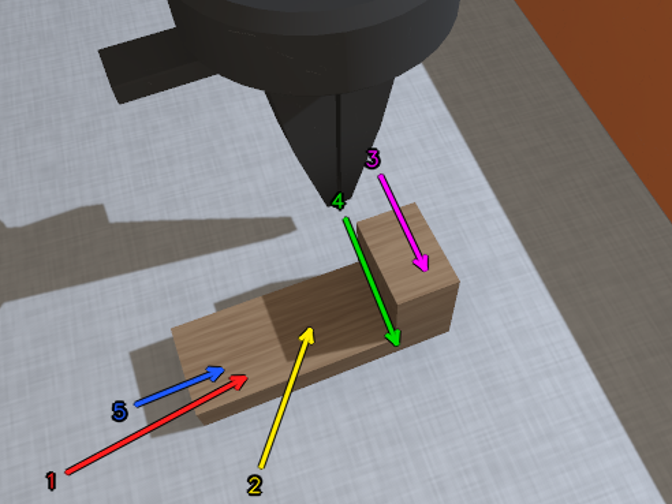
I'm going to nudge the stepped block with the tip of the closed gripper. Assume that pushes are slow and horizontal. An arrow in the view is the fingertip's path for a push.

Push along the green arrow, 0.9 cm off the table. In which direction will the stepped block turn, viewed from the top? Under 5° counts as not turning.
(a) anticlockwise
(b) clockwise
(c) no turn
b
